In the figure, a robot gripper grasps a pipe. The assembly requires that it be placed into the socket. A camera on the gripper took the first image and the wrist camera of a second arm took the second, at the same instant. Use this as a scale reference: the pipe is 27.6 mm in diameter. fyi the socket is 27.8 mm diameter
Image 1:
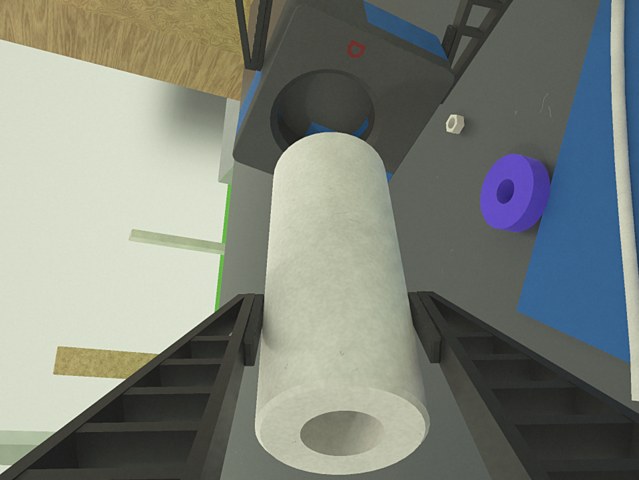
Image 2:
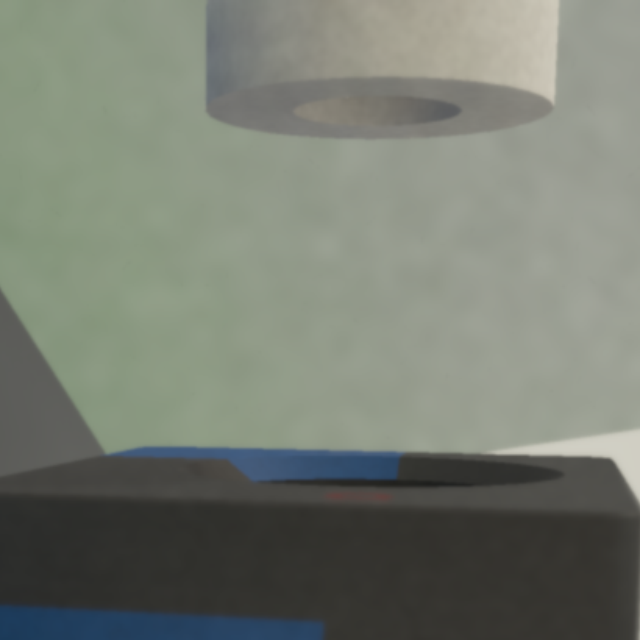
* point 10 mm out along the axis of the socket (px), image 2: x=371, y=347
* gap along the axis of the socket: 29 mm
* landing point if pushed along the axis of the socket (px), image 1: x=326, y=122

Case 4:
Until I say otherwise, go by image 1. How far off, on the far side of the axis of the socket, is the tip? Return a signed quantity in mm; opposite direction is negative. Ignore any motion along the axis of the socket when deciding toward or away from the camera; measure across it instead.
0
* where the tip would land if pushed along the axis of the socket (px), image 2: x=369, y=469
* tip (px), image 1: x=329, y=181

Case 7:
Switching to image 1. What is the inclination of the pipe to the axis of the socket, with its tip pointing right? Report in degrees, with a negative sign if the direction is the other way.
0
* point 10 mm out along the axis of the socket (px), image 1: x=327, y=141
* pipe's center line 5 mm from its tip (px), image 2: x=379, y=46
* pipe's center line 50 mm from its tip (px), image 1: x=337, y=343

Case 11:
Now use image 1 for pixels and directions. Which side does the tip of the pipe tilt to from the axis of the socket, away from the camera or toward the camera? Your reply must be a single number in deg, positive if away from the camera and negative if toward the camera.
0
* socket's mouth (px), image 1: x=326, y=122
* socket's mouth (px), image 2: x=368, y=469
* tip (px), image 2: x=377, y=111
